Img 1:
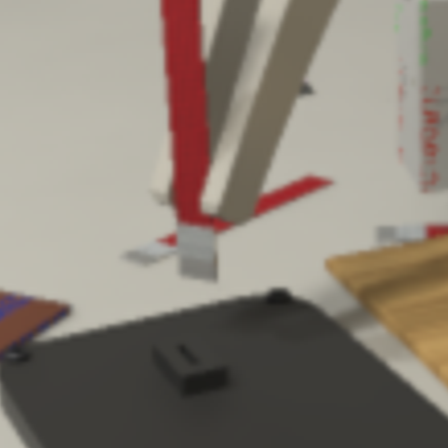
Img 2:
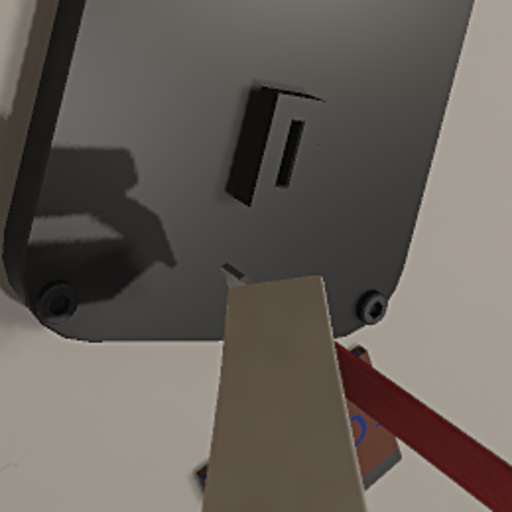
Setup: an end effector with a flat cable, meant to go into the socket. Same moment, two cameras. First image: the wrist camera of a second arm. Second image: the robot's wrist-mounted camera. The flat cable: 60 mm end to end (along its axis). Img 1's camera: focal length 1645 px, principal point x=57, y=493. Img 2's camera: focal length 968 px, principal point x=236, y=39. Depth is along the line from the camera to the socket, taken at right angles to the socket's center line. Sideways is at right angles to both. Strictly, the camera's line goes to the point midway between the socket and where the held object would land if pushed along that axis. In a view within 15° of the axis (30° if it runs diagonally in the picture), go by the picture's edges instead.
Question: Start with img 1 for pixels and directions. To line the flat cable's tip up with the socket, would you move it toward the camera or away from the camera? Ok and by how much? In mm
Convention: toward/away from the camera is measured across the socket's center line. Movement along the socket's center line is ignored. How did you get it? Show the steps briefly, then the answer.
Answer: Img 1: tip at x=198, y=278, socket at x=188, y=354
Img 2: tip at x=233, y=290, socket at x=289, y=154
Let g be the gap along the axis, d the offset away from img 1's camera, and s the offset to the right in img 1
s ≈ 2.6 mm
In img 1 it looks 13.3 mm out along the axis: 0.9 g + 0.43 d = 13.3
In img 2 it looks 17.6 mm across the axis (down is positive): 1.0 d - 0.09 s = 17.6
Solving: g = 6.3 mm, d = 17.8 mm
Answer: 17.8 mm toward
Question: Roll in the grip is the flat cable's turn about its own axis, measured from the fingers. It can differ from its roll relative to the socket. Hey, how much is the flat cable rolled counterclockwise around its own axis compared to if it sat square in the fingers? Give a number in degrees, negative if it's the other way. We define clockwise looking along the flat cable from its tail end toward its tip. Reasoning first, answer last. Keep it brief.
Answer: Across its tip, its midline runs from x=180, y=275 to x=217, y=281
Square in the fingers, that would run from x=182, y=274 to x=215, y=282
So it's rolled about 8° counterclockwise
Answer: 8
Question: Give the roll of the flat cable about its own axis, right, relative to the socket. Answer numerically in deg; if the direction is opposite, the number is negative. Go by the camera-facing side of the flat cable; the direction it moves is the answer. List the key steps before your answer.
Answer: Across its tip, its midline runs from x=180, y=275 to x=217, y=281
Matched to the socket, that would run from x=191, y=271 to x=206, y=285
So it's rolled about 36° right
Answer: 36
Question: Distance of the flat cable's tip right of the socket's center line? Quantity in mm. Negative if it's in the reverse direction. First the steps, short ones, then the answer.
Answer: Tip at x=198, y=278, socket at x=188, y=354
Gap along the axis ≈ 6.3 mm
Pushed straight in, it lands at x=200, y=310
Its miss has a component of 15.0 px right
Scale that way ≈ 5.7 px/mm
Offset = 15.0 / 5.7 = 2.6 mm
Answer: 2.6
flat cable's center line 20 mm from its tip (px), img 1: x=191, y=171
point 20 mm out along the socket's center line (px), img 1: x=181, y=244
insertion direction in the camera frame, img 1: [0.10, 0.86, 0.49]
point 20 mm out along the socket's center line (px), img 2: x=393, y=204
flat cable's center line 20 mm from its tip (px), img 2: x=337, y=367
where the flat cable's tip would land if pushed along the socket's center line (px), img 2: x=206, y=270
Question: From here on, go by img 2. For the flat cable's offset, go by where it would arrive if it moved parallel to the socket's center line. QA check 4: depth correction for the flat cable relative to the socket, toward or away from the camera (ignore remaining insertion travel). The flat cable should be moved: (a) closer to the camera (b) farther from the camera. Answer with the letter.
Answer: b
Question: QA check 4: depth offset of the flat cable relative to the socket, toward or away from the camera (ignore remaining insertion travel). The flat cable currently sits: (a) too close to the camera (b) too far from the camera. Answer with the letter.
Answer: a
